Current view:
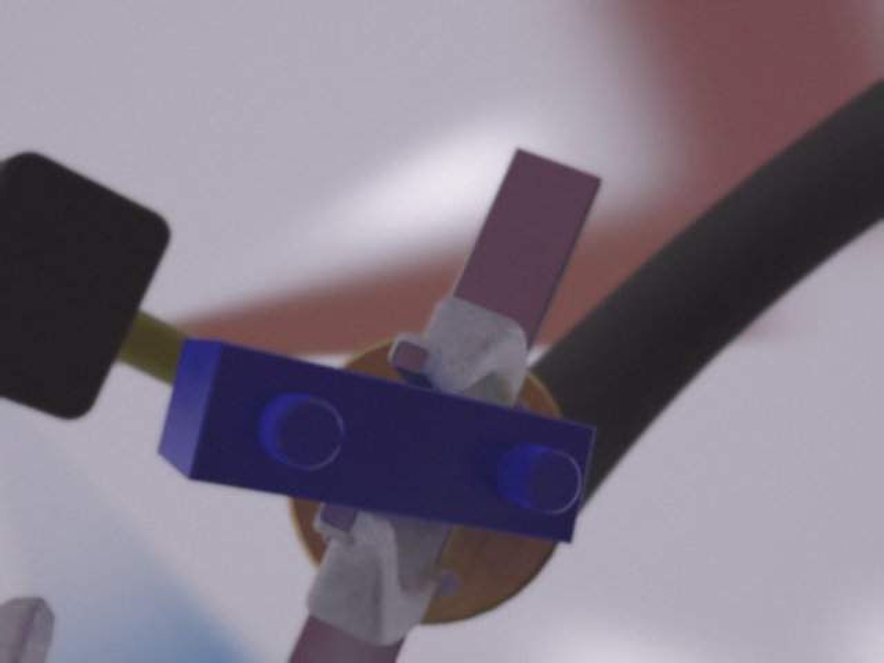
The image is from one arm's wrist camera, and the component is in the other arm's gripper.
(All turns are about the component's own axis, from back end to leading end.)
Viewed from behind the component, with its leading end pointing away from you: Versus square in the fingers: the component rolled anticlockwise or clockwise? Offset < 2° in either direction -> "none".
Clockwise
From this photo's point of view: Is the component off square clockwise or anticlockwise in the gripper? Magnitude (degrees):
Anticlockwise, 13°
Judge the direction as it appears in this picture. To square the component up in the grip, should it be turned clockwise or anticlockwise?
Clockwise
